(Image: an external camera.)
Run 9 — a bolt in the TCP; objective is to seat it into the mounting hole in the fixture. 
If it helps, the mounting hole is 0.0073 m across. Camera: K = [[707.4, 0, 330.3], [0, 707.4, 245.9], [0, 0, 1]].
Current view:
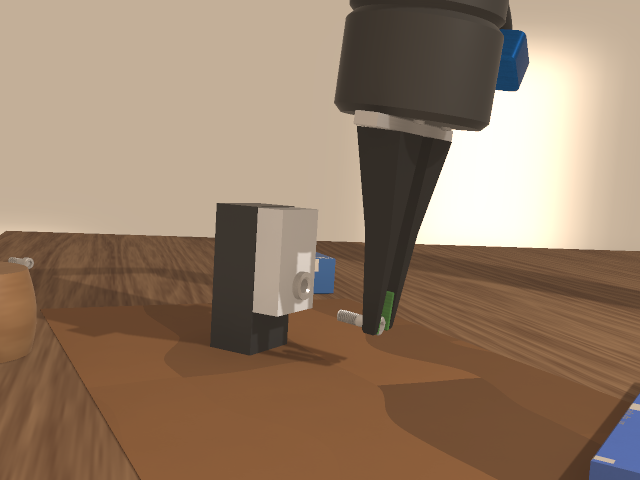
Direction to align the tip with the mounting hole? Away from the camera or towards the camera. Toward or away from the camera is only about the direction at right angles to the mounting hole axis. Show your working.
Tip at [339, 314], mounting hole at [305, 286]
Gap along the axis ≈ 20.8 mm
Pushed straight in, it lands at [304, 308]
Its miss has a component of 2.1 px away from the camera
Scale that way ≈ 1.02 px/mm
Offset = 2.1 / 1.02 = 2.1 mm
Answer: towards

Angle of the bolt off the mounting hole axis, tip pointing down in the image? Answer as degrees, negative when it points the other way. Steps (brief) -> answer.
Tip at [339, 314]
20 mm back along its center line: [375, 324]
If it were straight, that would be at [375, 321]
The difference has a component of 3.6 px down in the image
At about 2.09 px/mm, that's 3.6 / 2.09 = 1.7 mm
Its tail end leans asin(1.7 / 20) = 5° that way, so its tip points up in the image
Answer: -5
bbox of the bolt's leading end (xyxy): [336, 309, 342, 320]
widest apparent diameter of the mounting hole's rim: 14 px
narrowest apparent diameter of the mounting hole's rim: 7 px
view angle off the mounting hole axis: 59°
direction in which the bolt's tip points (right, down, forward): [-0.86, -0.19, 0.47]
